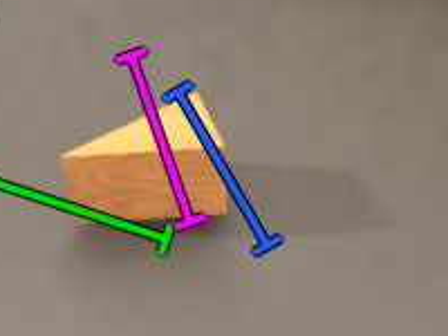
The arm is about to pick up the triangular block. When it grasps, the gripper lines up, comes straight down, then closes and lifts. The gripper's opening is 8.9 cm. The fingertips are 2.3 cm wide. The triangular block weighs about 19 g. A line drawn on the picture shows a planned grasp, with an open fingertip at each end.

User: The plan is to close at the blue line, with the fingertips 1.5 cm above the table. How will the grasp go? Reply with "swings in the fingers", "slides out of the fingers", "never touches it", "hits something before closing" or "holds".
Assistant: holds
